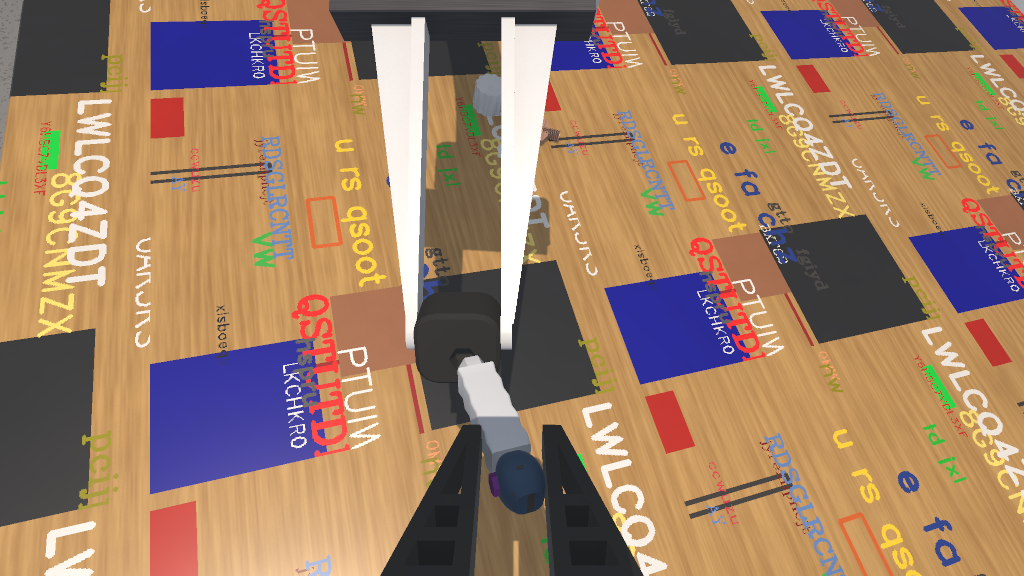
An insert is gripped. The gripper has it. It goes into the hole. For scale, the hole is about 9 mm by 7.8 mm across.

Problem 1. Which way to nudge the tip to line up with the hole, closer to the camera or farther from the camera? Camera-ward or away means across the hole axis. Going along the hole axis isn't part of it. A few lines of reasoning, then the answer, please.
Tip at (471,365), hole at (463,359)
Gap along the axis ≈ 6.3 mm
Pushed straight in, it lands at (472,354)
Its miss has a component of 6.5 px closer to the camera
Scale that way ≈ 2.79 px/mm
Offset = 6.5 / 2.79 = 2.3 mm
Answer: Farther
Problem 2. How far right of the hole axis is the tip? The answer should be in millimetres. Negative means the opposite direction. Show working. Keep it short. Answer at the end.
Tip at (471,365), hole at (463,359)
Gap along the axis ≈ 6.3 mm
Pushed straight in, it lands at (472,354)
Its miss has a component of 8.3 px right
Scale that way ≈ 3.28 px/mm
Offset = 8.3 / 3.28 = 2.5 mm
Answer: +2.5
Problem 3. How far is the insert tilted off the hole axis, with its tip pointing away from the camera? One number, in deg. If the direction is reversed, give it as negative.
-5
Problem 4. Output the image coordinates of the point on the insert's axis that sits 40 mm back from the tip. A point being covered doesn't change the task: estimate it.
(515,469)
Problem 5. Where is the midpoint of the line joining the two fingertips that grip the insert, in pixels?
(511,437)
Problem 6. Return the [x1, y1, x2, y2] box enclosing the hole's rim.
[449, 348, 477, 370]
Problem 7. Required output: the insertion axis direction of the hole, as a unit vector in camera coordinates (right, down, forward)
[0.00, -0.43, 0.90]
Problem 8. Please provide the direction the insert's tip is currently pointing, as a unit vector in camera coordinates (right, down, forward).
[-0.32, -0.51, 0.80]
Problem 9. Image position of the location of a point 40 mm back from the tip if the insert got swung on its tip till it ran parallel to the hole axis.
(459,460)
